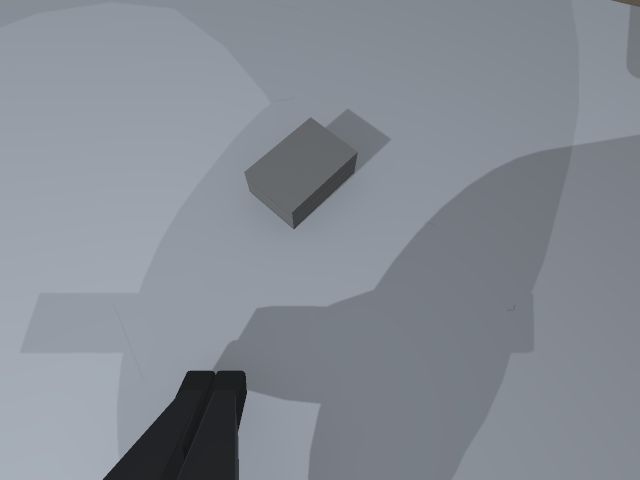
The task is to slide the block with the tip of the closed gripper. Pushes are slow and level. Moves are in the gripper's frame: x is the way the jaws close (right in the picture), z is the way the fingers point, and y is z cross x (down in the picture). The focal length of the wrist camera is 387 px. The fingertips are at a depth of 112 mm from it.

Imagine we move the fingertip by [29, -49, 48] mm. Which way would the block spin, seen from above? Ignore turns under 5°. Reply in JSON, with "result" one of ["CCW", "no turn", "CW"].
{"result": "CCW"}
